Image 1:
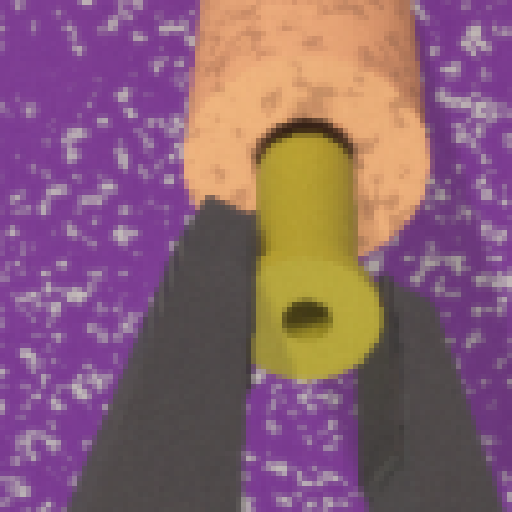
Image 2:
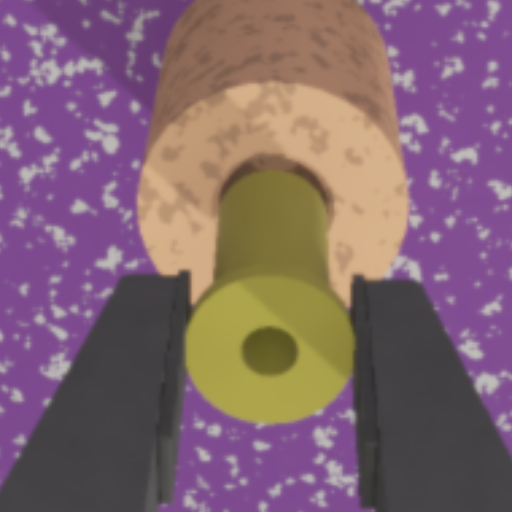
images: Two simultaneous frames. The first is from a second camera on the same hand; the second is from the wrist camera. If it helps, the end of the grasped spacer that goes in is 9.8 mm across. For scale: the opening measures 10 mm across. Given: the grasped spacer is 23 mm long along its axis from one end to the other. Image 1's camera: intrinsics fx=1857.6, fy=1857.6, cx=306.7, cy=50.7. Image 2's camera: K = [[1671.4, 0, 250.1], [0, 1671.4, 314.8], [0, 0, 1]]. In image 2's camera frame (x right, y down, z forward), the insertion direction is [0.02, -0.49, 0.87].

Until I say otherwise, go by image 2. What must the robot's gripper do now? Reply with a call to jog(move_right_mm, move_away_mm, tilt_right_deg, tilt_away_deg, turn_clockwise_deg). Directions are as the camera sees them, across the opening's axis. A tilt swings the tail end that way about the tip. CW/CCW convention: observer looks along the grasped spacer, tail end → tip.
jog(0.0, 0.1, 0, 0, 0)
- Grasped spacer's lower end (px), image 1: (306, 177)
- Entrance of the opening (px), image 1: (306, 164)
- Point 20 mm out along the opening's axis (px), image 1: (307, 281)
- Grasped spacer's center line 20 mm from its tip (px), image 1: (306, 297)
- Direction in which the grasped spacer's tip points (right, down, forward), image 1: [0.00, -0.47, 0.88]
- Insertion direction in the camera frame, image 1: [0.00, -0.47, 0.88]
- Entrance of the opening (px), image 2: (272, 209)
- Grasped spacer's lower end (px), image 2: (272, 220)
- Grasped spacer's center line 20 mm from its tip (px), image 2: (270, 330)
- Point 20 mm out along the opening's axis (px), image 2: (270, 317)
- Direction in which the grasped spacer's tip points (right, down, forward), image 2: [0.02, -0.48, 0.88]
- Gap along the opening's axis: 2.3 mm
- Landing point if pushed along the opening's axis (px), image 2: (272, 209)
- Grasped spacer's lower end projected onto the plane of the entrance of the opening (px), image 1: (306, 165)
